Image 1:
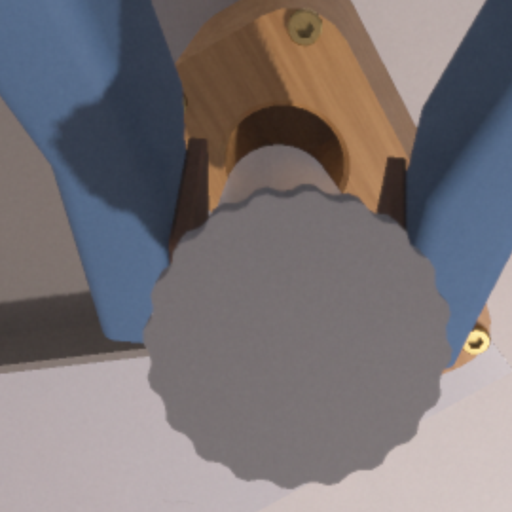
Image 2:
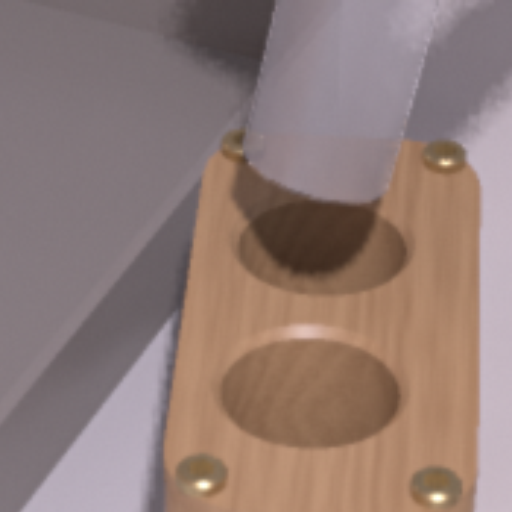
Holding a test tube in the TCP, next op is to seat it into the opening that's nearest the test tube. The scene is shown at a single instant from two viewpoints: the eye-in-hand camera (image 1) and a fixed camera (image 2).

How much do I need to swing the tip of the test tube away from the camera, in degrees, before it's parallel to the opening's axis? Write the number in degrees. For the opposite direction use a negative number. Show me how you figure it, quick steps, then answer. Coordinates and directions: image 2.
If it were straight, the test tube would be seen about 58° from end-on
It's seen about 68° from end-on
Its back end leans 68 - 58 = 10° further from the camera, so its tip points nearer to the camera
=> 10
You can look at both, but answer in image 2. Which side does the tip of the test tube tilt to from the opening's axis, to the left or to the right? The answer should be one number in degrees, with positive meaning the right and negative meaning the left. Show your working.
Tip at [314, 172]
20 mm back along its center line: [350, 32]
If it were straight, that would be at [317, 39]
The difference has a component of 32.9 px to the right
At about 7.49 px/mm, that's 32.9 / 7.49 = 4.4 mm
Its back end leans asin(4.4 / 20) = 13° that way, so its tip points to the left
=> -13
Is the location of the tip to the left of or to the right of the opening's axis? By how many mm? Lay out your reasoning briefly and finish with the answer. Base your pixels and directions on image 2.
Tip at [314, 172], opening at [322, 240]
Gap along the axis ≈ 12.3 mm
Pushed straight in, it lands at [312, 248]
Its miss has a component of 9.7 px to the left
Scale that way ≈ 6.97 px/mm
Offset = 9.7 / 6.97 = 1.4 mm
=> 1.4 mm left
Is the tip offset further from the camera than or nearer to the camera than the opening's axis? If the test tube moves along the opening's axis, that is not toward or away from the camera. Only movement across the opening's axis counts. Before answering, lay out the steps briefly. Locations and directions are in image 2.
Image 2: tip at [314, 172], opening at [322, 240]
Image 1: tip at [278, 200], opening at [283, 165]
Let g be the gap along the axis, d the offset away from image 2's camera, and s the offset to the right in image 2
s ≈ -1.4 mm
In image 2 it looks 9.0 mm out along the axis: 0.83 g + 0.56 d = 9.0
In image 1 it looks 6.6 mm out along the axis: 0.35 g - 0.68 d - 0.64 s = 6.6
Solving: g = 12.2 mm, d = -2.1 mm
=> nearer
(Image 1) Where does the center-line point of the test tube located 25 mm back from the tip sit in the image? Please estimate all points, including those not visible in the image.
[281, 219]
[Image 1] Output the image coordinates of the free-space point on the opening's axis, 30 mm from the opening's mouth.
[270, 226]
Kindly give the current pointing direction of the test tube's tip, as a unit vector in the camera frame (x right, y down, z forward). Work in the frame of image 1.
[-0.05, -0.23, 0.97]
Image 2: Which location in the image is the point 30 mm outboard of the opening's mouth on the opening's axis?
[327, 47]
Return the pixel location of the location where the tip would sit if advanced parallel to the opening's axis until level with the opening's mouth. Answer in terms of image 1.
[283, 177]
